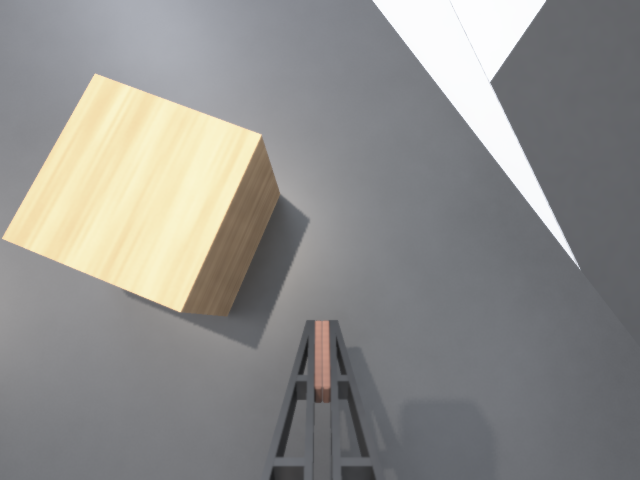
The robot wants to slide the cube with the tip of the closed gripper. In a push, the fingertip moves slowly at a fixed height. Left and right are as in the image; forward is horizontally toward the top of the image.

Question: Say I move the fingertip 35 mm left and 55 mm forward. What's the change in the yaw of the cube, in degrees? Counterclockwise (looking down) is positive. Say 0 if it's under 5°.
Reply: 14
